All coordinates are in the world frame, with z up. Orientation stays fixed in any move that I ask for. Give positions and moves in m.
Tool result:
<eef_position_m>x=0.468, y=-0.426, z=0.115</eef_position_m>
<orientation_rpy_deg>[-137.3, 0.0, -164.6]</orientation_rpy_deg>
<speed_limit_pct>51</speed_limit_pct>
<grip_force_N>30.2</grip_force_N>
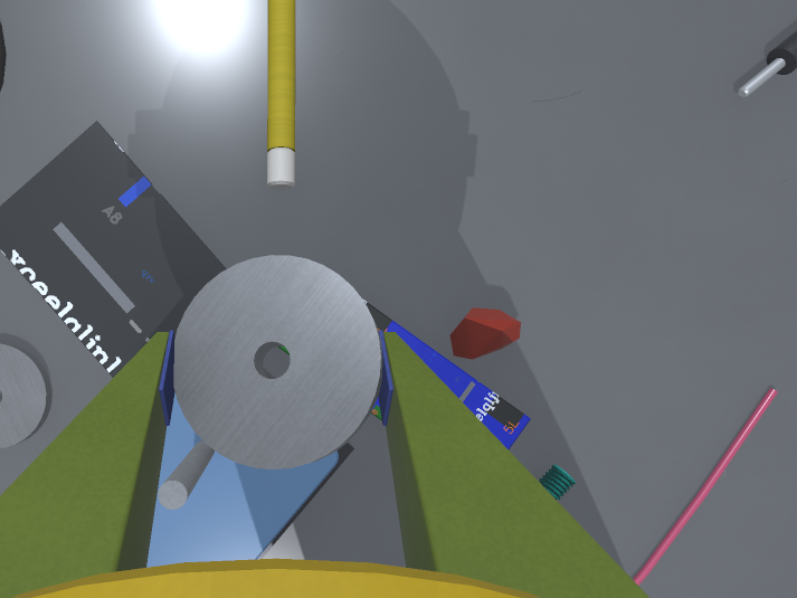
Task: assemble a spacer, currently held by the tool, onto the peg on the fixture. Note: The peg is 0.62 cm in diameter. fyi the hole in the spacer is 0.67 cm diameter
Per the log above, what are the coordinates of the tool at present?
x=0.468, y=-0.426, z=0.115
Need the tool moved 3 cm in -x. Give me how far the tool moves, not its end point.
x=-0.030, y=0.000, z=0.000
